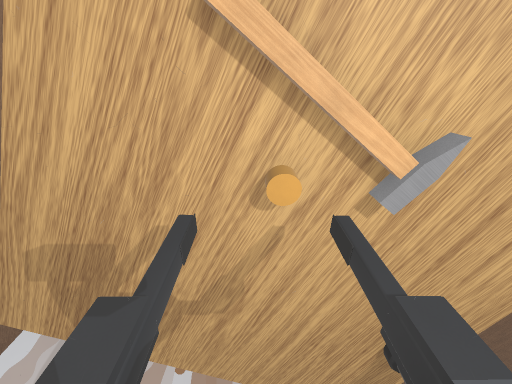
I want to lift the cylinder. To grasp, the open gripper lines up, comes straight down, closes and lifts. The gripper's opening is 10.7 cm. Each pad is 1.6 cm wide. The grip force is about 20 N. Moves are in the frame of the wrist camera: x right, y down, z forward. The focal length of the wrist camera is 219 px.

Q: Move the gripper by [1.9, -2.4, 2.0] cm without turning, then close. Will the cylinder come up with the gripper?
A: No.

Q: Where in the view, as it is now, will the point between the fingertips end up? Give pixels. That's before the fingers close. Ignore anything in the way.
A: [284, 192]

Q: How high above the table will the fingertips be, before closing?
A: 3.0 cm

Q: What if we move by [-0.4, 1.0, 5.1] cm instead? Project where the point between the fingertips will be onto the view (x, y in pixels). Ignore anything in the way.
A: [258, 226]

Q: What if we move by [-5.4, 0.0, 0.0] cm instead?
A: [196, 222]

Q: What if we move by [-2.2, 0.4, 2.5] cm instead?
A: [238, 223]

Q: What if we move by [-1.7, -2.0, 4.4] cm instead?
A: [245, 196]

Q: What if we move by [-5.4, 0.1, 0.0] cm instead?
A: [196, 224]

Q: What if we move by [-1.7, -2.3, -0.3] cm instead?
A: [242, 194]

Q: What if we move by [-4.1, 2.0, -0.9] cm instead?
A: [209, 250]

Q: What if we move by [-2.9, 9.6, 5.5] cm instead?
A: [234, 307]
